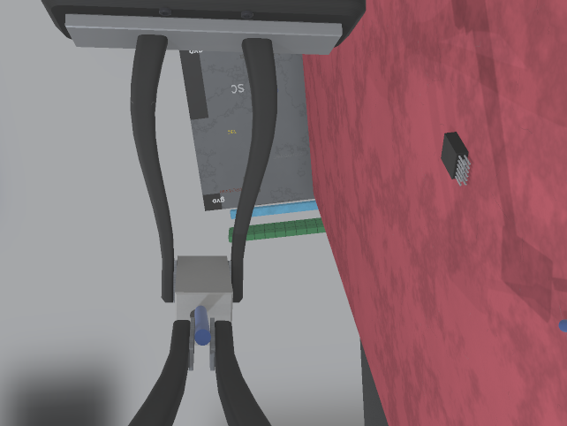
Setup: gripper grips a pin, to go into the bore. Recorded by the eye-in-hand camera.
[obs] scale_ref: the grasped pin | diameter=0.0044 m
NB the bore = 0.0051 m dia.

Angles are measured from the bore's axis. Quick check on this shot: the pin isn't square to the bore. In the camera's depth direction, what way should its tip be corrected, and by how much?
Toward the camera, 20°
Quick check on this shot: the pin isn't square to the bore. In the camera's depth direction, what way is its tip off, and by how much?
Away from the camera, 20°
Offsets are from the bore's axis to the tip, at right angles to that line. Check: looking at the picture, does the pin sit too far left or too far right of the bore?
Too far right
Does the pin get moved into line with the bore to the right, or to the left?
left
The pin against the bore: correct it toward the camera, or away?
away
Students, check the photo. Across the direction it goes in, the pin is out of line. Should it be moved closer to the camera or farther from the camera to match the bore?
Farther
